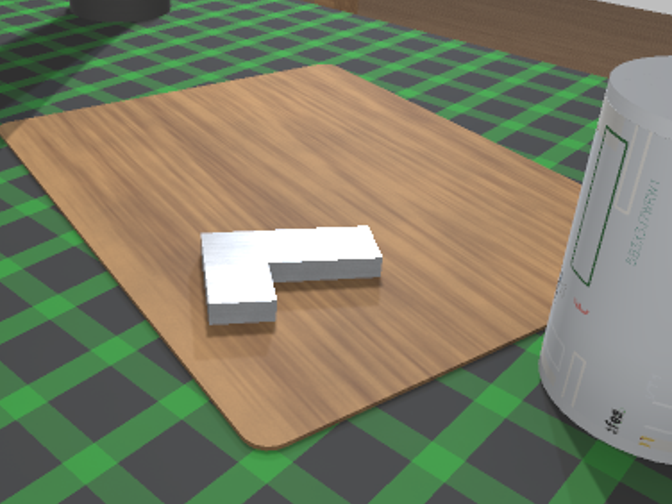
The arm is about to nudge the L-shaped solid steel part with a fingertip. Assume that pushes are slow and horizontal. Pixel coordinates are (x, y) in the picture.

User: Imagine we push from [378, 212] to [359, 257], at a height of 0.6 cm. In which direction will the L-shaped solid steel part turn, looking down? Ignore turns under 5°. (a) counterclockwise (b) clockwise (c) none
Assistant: b

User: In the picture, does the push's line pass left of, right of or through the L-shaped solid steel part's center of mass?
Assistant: Right of it

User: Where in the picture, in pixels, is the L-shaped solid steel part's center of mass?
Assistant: [277, 264]

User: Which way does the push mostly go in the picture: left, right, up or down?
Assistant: down
